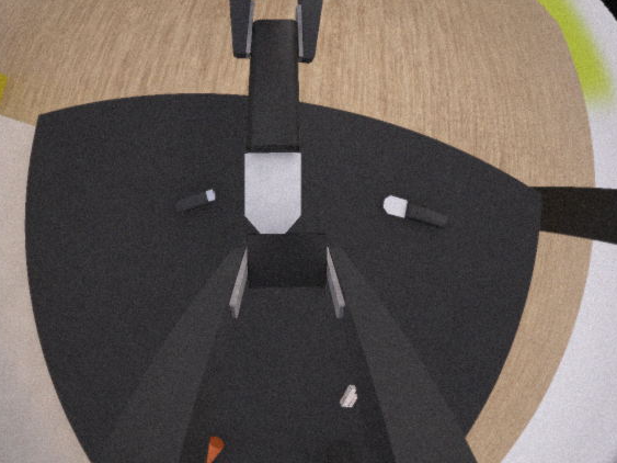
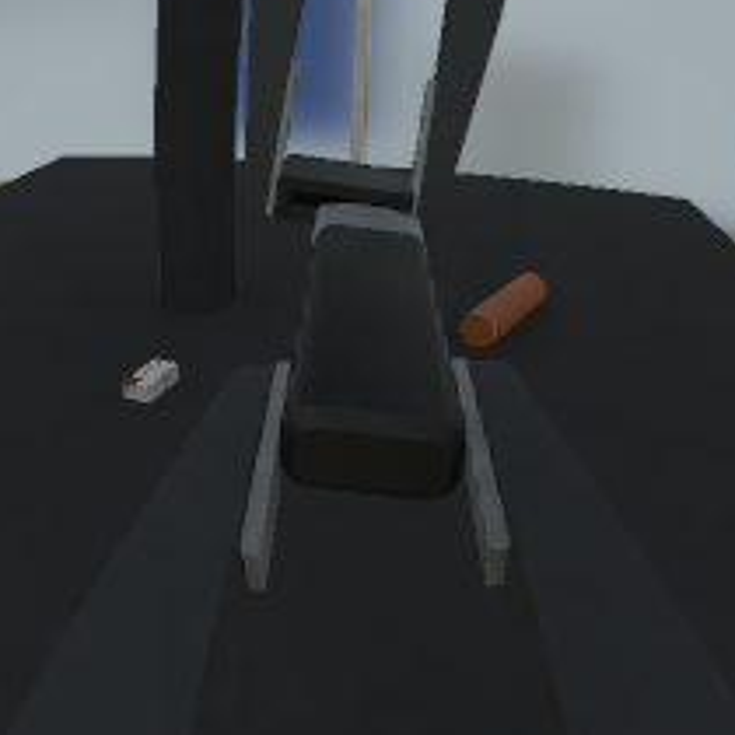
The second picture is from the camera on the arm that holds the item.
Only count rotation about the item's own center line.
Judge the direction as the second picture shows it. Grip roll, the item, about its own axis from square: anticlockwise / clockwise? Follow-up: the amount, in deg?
clockwise, 9°

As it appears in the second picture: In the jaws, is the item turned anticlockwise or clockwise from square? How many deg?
clockwise, 9°

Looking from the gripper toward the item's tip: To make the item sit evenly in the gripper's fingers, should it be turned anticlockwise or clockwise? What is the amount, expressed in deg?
anticlockwise, 9°

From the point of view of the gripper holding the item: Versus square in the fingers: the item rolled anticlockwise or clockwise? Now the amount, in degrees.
clockwise, 9°
